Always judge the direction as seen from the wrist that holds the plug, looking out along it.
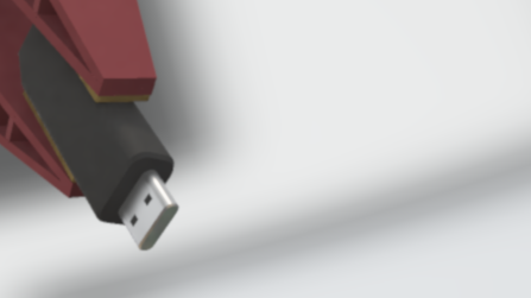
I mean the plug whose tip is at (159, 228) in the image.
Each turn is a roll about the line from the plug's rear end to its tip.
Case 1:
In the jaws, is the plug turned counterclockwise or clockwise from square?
counterclockwise
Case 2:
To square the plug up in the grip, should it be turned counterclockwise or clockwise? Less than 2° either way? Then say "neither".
clockwise
